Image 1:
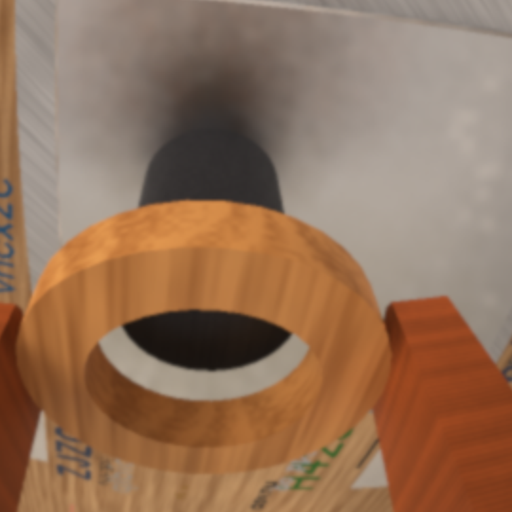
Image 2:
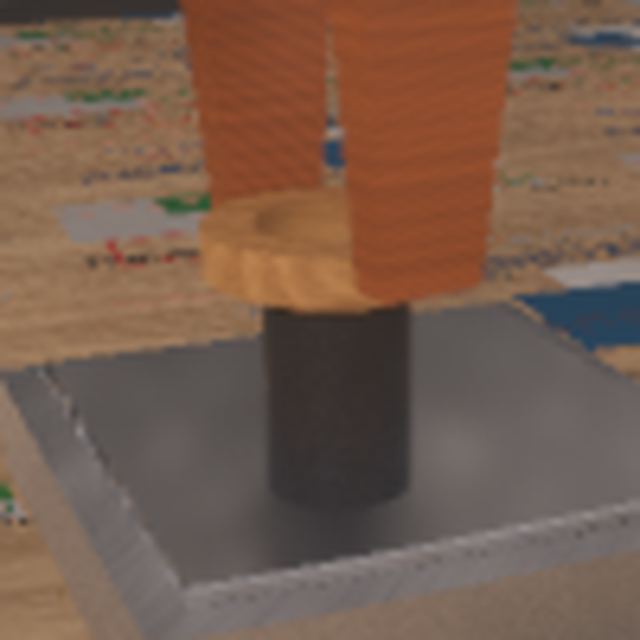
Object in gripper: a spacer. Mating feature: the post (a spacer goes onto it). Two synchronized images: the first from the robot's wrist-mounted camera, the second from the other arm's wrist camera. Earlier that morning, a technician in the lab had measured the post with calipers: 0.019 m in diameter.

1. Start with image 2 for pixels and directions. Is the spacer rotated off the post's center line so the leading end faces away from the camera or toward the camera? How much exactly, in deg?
0°

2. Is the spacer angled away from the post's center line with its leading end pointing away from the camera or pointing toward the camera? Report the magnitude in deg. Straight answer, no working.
0°

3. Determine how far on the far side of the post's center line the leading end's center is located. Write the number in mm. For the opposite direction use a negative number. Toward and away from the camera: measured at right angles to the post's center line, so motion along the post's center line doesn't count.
-0.5
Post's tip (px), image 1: [208, 315]
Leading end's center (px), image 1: [204, 339]
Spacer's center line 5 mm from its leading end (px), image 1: [203, 378]
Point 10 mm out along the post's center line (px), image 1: [207, 391]
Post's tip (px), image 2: [337, 296]
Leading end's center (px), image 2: [335, 268]
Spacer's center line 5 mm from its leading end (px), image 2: [335, 230]
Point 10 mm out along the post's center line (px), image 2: [336, 219]
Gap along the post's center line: 3.8 mm
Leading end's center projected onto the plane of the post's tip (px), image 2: [336, 297]
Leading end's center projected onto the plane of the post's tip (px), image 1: [204, 312]
